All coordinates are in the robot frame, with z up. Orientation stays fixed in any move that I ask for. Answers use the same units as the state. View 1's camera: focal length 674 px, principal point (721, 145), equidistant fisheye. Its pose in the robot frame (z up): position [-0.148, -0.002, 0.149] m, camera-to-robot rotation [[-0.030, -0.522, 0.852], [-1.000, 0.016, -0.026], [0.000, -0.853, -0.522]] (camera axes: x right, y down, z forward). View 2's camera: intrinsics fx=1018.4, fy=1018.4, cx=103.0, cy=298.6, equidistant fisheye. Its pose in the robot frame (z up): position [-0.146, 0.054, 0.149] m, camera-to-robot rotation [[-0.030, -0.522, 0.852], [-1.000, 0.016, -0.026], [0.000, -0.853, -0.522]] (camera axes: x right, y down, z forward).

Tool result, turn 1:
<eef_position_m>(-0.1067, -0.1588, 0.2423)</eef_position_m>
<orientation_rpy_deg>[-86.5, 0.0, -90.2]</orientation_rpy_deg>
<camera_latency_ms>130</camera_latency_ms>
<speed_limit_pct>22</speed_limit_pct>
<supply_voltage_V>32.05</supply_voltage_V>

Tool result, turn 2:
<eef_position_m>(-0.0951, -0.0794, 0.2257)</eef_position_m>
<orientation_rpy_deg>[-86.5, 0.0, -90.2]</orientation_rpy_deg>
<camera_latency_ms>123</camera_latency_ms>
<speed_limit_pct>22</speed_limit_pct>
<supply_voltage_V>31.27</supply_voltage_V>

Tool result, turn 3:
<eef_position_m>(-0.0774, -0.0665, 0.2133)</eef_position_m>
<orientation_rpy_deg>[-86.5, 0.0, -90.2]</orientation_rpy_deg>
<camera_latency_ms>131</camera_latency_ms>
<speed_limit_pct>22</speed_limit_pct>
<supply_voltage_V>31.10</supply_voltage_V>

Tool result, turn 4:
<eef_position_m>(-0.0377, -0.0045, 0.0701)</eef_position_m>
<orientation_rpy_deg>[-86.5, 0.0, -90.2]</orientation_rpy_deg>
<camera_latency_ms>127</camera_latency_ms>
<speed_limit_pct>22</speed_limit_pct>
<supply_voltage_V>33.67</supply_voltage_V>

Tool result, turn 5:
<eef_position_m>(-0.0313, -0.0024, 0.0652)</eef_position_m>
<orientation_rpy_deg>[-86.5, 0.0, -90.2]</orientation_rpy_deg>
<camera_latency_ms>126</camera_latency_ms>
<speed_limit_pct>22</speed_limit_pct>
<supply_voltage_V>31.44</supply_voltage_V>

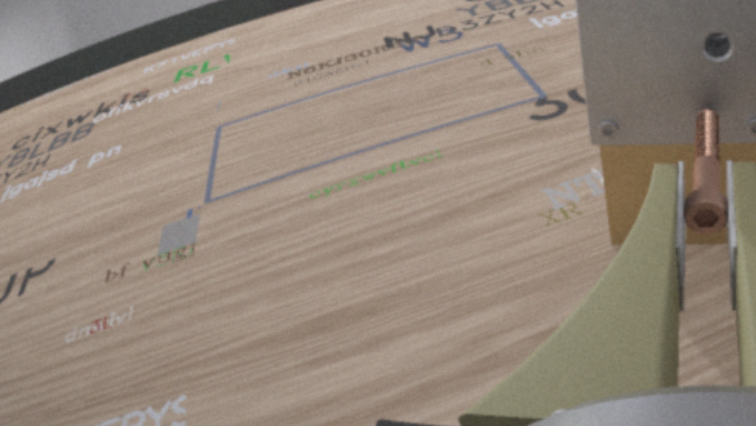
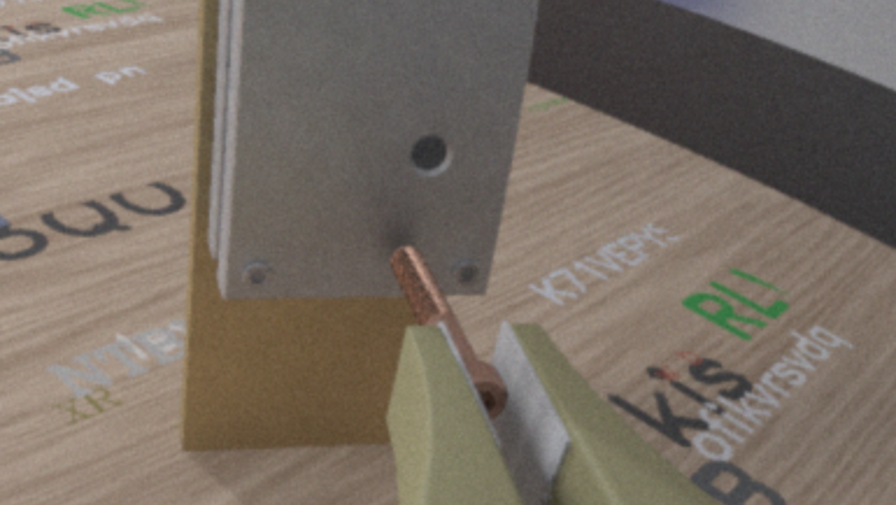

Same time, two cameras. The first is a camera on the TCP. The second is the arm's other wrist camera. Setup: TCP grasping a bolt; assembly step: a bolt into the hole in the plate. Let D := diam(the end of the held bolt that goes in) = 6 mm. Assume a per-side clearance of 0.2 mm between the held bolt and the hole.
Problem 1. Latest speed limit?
22%
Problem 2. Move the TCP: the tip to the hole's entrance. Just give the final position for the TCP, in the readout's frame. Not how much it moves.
(-0.0289, -0.0049, 0.0840)
